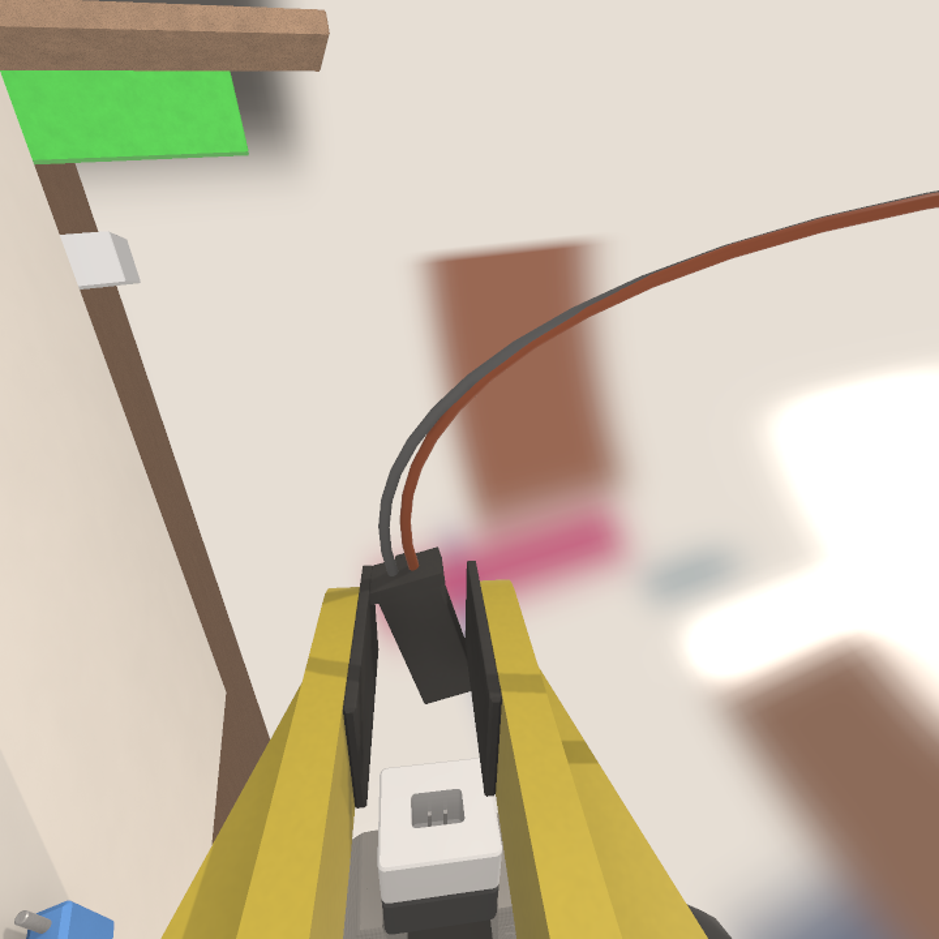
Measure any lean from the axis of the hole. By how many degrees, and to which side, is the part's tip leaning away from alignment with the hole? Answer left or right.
15.3 degrees, right

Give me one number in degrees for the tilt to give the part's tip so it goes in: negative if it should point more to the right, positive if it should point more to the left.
+15.3°

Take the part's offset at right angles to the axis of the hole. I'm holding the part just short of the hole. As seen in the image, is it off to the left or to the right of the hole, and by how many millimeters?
To the right, 2.3 mm

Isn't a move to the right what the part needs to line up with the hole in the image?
No

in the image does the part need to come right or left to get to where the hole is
left

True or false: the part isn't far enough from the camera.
False

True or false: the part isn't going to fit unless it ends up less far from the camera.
True

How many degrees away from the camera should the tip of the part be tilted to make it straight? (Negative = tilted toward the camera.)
-2.0°

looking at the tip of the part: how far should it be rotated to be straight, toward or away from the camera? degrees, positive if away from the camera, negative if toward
-2.0°
